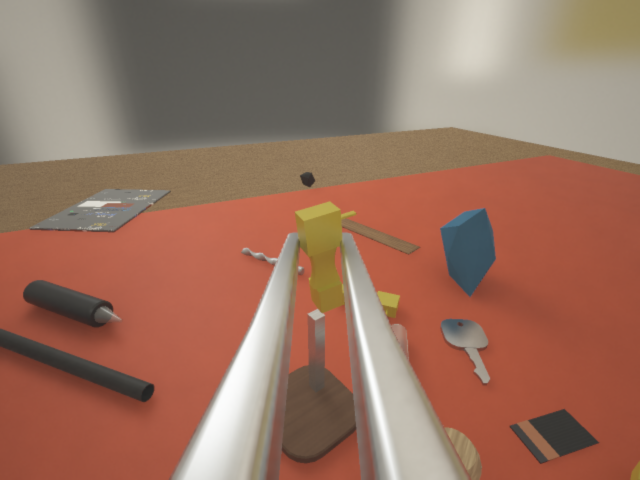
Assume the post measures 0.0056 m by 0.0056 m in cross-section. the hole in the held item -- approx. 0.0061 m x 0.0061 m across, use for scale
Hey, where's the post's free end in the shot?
(316, 314)

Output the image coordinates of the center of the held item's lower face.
(327, 302)

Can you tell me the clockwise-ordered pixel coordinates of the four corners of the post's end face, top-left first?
(307, 313), (317, 308), (325, 315), (315, 320)

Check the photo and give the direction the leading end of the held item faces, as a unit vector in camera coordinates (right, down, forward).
[0.09, 0.85, 0.52]

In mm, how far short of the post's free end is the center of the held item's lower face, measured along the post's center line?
9.0 mm

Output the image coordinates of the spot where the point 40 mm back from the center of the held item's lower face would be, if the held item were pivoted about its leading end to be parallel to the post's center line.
(328, 215)

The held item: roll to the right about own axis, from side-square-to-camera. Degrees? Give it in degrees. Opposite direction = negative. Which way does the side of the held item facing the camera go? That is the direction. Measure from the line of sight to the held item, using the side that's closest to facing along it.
23

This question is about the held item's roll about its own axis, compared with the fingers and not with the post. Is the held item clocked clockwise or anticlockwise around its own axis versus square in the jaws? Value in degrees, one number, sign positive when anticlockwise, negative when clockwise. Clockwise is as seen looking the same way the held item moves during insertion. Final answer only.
26

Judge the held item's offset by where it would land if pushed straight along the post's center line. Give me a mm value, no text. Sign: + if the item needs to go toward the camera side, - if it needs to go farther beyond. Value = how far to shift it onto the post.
-2.9

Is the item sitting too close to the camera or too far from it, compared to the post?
Too close

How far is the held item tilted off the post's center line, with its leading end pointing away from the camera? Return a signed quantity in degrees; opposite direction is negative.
5

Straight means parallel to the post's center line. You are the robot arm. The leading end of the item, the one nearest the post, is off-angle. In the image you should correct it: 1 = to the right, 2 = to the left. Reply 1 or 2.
2

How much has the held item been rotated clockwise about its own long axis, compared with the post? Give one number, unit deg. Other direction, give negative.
12

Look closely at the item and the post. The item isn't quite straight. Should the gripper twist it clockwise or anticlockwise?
anticlockwise
